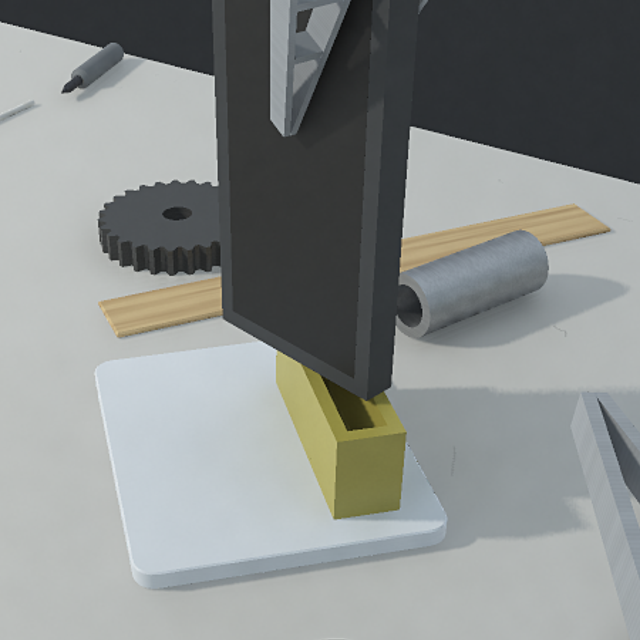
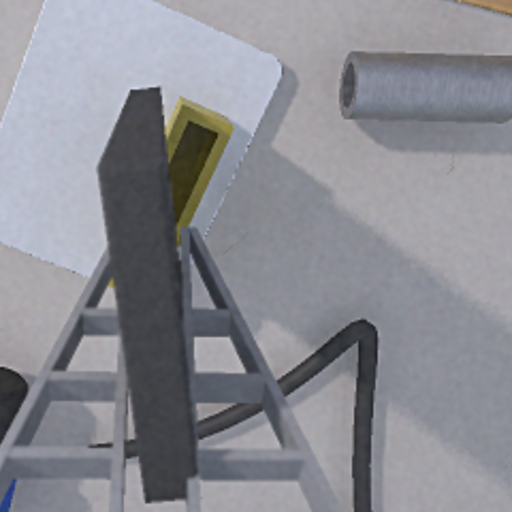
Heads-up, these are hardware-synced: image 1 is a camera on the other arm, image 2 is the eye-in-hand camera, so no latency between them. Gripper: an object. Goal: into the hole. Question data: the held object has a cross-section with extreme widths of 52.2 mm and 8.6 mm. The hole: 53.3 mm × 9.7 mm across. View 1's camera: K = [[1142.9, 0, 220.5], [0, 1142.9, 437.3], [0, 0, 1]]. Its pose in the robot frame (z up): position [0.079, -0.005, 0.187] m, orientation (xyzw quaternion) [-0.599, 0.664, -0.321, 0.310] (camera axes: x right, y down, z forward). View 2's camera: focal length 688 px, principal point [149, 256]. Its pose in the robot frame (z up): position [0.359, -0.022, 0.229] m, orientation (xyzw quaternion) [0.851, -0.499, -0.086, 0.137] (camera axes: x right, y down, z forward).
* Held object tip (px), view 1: [302, 353]
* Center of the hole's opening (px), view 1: [336, 366]
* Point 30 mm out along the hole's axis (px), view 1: [340, 259]
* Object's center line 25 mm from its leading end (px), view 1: [304, 266]
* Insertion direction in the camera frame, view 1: [0.03, 0.80, 0.60]
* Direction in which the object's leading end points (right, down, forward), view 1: [0.03, 0.80, 0.60]
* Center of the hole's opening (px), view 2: [166, 209]
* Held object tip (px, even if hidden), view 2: [156, 178]
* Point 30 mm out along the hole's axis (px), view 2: [168, 238]
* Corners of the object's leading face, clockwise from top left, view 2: [133, 92], [158, 89], [177, 257], [153, 260]
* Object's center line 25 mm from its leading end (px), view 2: [155, 198]
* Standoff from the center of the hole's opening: 0.2 mm
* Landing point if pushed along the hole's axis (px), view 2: [156, 177]
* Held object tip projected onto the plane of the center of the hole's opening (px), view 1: [302, 354]
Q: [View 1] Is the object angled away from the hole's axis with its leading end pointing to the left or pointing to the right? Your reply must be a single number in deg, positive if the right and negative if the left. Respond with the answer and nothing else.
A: 0
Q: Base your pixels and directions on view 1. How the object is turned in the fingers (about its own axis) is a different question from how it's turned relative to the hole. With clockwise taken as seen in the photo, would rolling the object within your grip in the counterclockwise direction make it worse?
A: Yes
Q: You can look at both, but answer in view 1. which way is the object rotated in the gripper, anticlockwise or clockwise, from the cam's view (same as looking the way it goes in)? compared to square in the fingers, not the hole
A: anticlockwise
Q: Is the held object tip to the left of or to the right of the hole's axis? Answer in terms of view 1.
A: Left
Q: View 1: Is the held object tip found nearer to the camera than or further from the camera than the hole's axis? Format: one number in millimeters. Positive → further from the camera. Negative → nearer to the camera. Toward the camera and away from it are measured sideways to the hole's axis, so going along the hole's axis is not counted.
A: +5.3
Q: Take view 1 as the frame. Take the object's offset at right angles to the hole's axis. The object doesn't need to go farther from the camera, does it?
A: No, it doesn't.
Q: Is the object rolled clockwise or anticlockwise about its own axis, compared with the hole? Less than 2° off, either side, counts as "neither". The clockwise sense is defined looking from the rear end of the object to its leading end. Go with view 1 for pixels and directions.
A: Anticlockwise
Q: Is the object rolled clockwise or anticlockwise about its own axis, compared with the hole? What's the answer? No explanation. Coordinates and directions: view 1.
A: Anticlockwise
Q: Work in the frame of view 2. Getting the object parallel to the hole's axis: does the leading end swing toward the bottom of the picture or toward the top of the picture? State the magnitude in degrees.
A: 0°
